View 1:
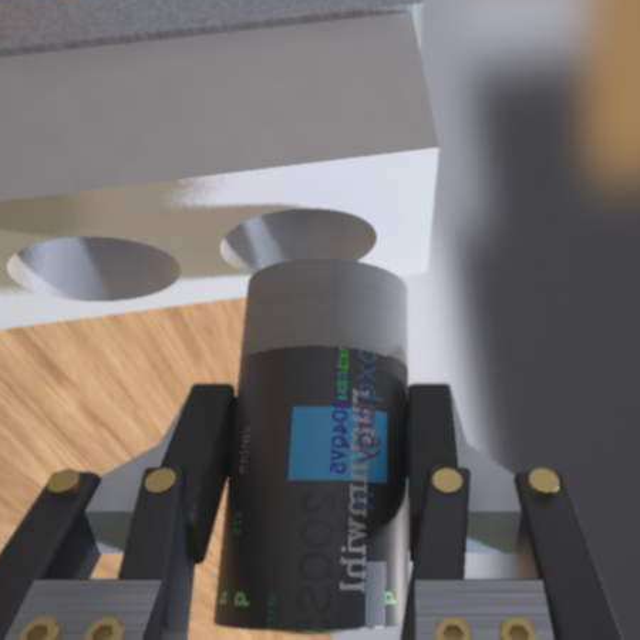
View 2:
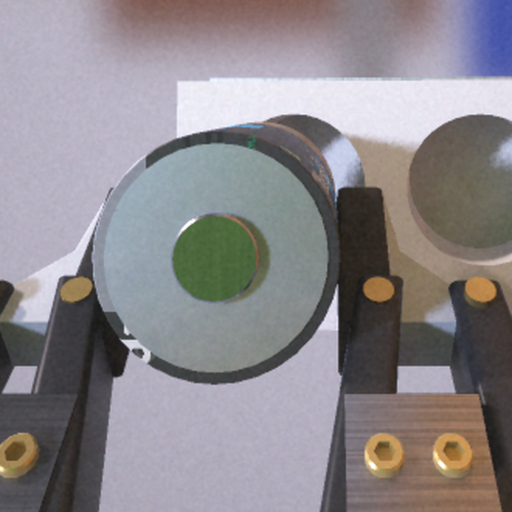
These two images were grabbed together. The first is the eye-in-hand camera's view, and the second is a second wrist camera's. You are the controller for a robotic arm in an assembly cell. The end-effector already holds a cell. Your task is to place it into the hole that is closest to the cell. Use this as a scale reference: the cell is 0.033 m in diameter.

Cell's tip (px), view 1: x=328, y=288
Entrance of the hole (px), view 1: x=300, y=246
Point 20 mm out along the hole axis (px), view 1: x=308, y=333
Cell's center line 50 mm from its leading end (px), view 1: x=315, y=551
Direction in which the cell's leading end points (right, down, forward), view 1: [0.00, -0.91, 0.42]
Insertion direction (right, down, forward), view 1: [-0.14, -0.90, 0.41]
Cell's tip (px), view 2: x=260, y=197
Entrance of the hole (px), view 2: x=293, y=186
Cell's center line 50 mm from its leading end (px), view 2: x=227, y=240
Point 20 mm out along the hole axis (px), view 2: x=275, y=196
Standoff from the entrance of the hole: 11.3 mm
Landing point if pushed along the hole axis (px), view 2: x=272, y=191
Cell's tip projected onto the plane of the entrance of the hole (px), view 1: x=323, y=240
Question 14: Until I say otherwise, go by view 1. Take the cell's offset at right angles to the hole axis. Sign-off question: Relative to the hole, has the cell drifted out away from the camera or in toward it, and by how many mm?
In toward the camera, 1.7 mm
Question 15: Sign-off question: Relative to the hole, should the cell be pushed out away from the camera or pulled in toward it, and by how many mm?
Out away from the camera, 1.7 mm
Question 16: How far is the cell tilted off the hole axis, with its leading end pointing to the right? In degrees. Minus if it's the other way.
8
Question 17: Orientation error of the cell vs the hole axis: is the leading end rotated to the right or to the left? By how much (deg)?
Right, 8°
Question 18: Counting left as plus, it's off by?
-5.1 mm
